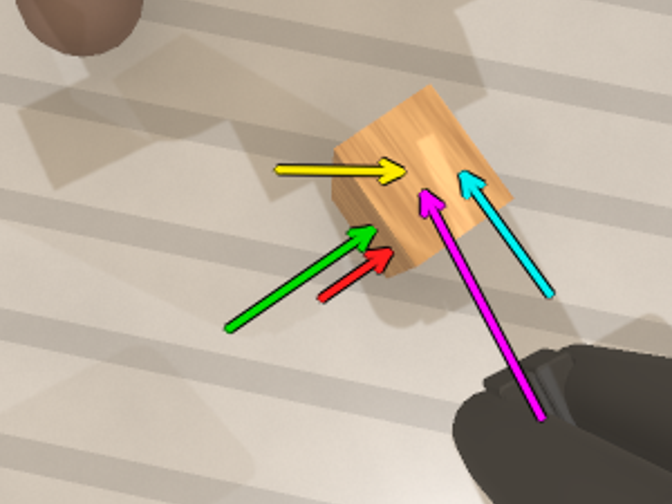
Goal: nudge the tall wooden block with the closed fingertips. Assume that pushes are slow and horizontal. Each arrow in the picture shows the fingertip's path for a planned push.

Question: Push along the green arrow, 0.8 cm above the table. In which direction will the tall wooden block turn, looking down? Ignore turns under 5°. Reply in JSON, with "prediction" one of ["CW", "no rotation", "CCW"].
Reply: {"prediction": "no rotation"}
